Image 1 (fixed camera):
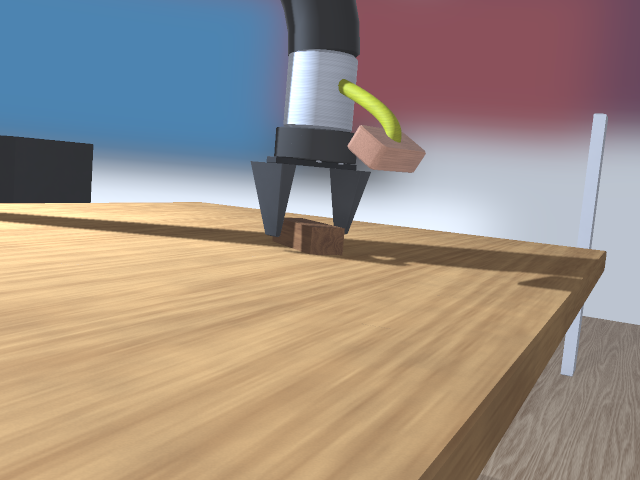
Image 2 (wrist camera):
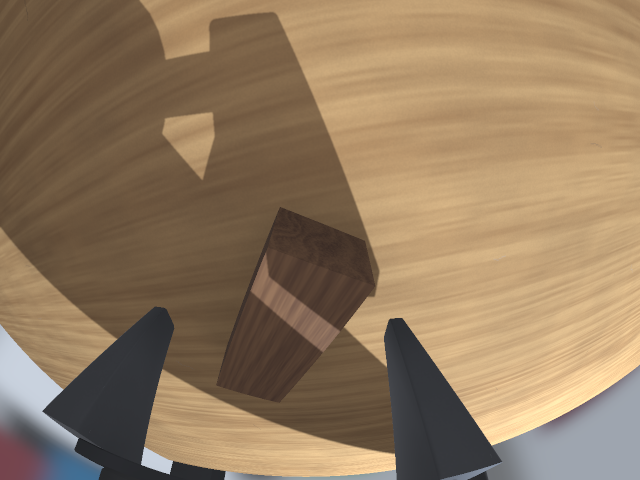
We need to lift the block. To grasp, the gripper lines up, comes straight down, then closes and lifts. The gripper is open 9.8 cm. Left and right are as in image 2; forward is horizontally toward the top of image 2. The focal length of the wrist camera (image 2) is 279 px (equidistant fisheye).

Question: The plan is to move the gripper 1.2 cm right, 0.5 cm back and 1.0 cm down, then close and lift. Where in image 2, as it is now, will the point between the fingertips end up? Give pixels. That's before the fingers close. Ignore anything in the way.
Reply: (301, 316)

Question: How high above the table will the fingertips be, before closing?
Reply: 0.3 cm

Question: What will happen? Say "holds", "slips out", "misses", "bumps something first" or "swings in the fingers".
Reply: holds

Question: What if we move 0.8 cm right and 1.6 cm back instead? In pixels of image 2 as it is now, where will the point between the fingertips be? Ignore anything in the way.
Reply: (292, 348)

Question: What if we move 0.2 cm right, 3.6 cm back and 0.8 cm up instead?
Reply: (283, 382)

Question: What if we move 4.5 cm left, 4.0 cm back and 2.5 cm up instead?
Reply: (190, 404)

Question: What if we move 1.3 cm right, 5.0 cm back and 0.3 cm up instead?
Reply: (306, 387)
